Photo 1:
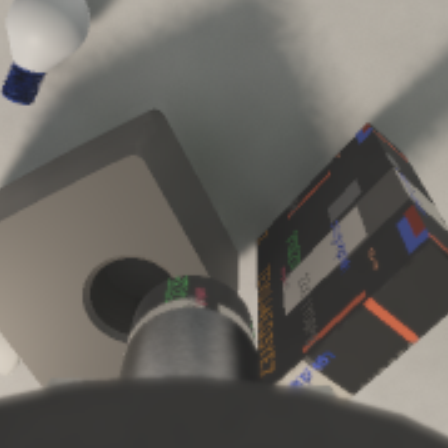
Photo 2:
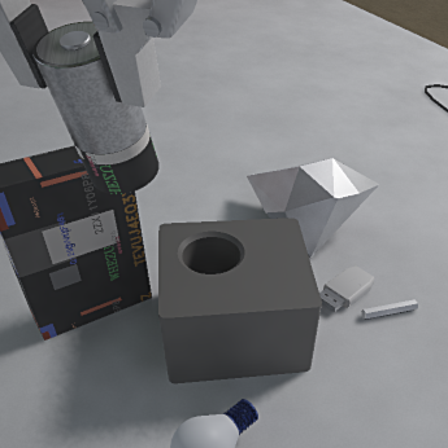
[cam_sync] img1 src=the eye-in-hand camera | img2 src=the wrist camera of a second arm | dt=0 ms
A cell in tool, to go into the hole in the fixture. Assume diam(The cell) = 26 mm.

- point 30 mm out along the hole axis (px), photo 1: [117, 360]
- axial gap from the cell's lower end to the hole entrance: 53.7 mm
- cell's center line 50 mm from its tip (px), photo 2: [75, 42]

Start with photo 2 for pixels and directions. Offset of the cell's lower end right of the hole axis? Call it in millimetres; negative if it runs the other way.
-32.1

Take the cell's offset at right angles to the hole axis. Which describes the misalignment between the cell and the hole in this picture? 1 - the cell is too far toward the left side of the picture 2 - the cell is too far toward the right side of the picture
1
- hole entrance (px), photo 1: [133, 301]
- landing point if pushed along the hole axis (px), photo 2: [143, 275]
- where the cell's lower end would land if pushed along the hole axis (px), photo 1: [206, 224]

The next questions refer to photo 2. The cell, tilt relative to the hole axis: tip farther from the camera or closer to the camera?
farther

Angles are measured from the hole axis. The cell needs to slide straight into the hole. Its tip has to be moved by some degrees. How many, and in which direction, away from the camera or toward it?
8 degrees, toward the camera.

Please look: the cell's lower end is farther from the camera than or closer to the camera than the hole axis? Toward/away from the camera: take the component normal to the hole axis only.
closer

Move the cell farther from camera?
Yes
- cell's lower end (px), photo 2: [125, 171]
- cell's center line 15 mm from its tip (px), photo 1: [191, 362]
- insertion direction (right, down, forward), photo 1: [0.04, -0.60, 0.80]
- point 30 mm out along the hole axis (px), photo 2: [209, 199]
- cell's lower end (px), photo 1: [192, 332]
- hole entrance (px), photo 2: [211, 251]

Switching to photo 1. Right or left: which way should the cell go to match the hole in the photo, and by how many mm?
Left, 16.1 mm

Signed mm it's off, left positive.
-16.1 mm
